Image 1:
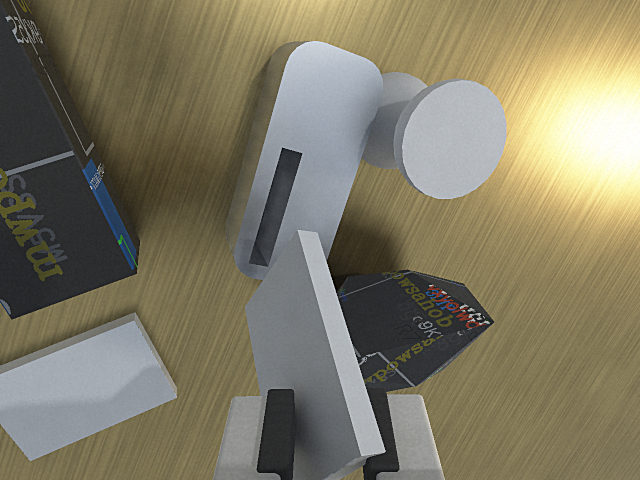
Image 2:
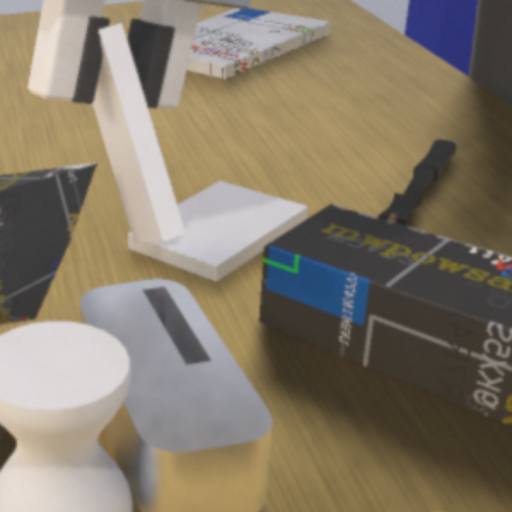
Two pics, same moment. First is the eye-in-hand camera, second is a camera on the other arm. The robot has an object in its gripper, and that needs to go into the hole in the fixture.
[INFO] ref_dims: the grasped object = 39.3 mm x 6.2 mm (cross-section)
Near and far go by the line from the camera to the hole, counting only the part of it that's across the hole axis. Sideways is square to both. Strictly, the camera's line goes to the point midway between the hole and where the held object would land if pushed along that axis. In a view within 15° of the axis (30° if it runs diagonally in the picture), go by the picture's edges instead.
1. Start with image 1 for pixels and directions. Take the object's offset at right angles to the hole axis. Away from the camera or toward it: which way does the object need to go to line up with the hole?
toward
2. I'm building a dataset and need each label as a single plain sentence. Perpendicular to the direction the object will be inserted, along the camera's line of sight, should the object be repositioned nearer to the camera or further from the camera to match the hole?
It should be repositioned nearer to the camera.
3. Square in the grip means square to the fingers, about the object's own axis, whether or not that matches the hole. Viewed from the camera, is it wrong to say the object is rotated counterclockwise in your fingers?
Yes
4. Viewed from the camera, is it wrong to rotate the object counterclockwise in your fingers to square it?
No
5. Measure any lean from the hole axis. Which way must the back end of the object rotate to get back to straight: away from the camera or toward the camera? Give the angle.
Toward the camera, 28°
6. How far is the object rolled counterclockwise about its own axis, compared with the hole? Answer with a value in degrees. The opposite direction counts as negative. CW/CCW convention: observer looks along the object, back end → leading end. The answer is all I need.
-1
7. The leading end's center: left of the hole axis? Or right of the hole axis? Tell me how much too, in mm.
Left, 9 mm
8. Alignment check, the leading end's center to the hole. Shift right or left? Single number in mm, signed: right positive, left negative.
9
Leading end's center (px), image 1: [278, 272]
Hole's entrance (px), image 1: [274, 209]
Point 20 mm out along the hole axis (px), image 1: [289, 230]
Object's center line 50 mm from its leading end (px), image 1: [318, 444]
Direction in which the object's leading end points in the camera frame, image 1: [-0.24, -0.78, 0.57]
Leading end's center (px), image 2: [158, 240]
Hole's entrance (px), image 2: [174, 323]
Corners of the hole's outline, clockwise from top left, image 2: [142, 289], [164, 286], [211, 360], [186, 364]
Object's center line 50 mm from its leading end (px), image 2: [107, 71]
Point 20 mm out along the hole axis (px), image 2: [175, 261]
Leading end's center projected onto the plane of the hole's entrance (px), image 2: [158, 299]
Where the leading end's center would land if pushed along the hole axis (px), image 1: [265, 247]
